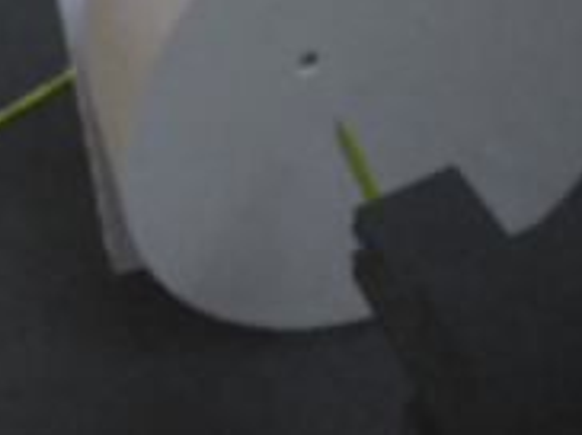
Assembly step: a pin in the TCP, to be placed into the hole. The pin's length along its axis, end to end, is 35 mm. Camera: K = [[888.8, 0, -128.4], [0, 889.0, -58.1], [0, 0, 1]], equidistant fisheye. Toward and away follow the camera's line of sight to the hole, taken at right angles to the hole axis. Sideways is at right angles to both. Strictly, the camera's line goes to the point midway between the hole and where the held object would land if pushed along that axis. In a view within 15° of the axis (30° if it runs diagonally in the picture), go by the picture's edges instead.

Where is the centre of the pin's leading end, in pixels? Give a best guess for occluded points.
[335, 119]
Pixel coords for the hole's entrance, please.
[308, 63]
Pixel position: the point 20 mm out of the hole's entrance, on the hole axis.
[370, 163]
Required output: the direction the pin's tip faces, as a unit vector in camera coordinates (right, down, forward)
[0.06, -0.51, 0.86]
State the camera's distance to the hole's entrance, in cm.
12.1 cm
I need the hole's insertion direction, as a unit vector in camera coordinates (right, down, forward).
[0.02, -0.46, 0.89]
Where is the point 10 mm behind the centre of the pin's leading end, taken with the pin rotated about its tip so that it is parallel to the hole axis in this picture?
[365, 170]
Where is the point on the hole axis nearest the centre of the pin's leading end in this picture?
[327, 92]
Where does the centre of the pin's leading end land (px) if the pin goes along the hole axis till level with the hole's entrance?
[317, 90]
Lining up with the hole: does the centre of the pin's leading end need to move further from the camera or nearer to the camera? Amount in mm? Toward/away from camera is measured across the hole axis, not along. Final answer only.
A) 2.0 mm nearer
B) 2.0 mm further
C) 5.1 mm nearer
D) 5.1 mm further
C
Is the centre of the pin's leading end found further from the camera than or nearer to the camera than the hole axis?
Further
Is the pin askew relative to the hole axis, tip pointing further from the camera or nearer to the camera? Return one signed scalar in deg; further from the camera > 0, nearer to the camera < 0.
-1
